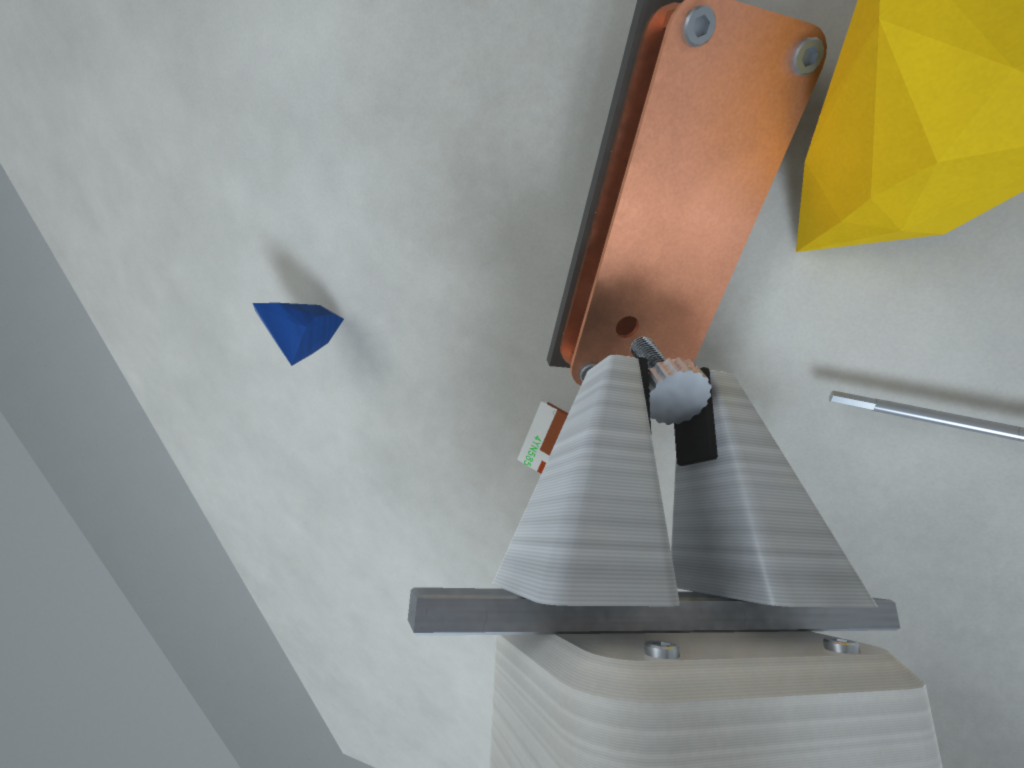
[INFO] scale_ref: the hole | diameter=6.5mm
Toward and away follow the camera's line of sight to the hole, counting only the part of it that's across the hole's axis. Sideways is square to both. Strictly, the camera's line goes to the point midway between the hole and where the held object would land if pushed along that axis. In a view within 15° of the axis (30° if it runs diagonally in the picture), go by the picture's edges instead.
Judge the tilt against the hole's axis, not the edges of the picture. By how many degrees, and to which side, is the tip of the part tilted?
2° to the right

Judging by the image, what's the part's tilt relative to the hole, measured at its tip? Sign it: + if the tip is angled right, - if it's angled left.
2°
